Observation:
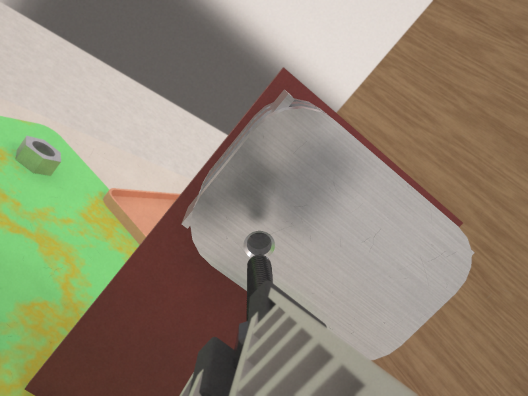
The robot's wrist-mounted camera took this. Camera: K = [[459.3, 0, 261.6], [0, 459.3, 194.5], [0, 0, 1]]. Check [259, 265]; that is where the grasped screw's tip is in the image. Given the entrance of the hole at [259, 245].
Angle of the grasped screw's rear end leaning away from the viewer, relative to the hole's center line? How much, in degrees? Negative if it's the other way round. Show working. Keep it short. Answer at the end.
If it were straight, the grasped screw would be seen about 26° from end-on
It's seen about 26° from end-on
Its rear end leans 26 - 26 = 0°
=> 0

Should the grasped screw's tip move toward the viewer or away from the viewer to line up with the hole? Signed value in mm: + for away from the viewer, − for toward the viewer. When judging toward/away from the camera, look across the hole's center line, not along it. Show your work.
Tip at [259, 265], hole at [259, 245]
Gap along the axis ≈ 24.4 mm
Pushed straight in, it lands at [257, 236]
Its miss has a component of 9.3 px toward the viewer
Scale that way ≈ 2.47 px/mm
Offset = 9.3 / 2.47 = 3.8 mm
=> 3.8
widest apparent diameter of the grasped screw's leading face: 24 px
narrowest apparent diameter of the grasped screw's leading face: 21 px
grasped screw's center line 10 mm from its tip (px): [259, 279]
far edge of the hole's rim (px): [259, 256]
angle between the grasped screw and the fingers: 2 degrees
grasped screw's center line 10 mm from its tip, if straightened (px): [259, 279]
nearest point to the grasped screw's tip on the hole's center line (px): [260, 275]
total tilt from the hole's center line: 0 degrees
